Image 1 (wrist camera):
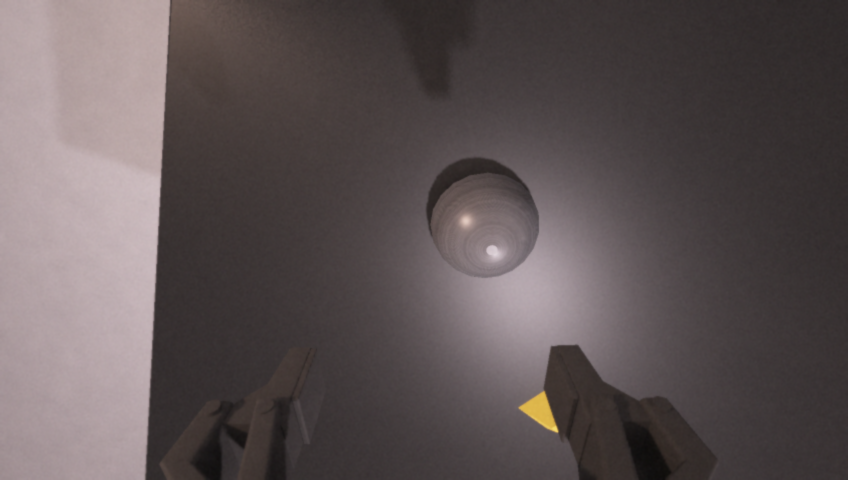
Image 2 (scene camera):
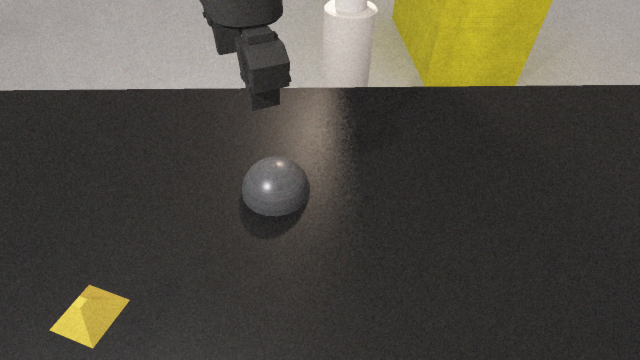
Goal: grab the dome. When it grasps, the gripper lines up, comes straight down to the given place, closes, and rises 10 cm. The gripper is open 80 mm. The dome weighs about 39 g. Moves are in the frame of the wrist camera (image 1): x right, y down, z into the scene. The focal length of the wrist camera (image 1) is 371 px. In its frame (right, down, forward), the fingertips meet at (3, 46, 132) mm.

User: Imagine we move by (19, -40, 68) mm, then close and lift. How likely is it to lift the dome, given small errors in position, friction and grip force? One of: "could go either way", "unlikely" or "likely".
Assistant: unlikely

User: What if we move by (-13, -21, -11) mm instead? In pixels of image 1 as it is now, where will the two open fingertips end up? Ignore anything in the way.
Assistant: (273, 317) and (517, 314)

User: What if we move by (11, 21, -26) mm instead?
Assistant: (334, 476) and (615, 475)
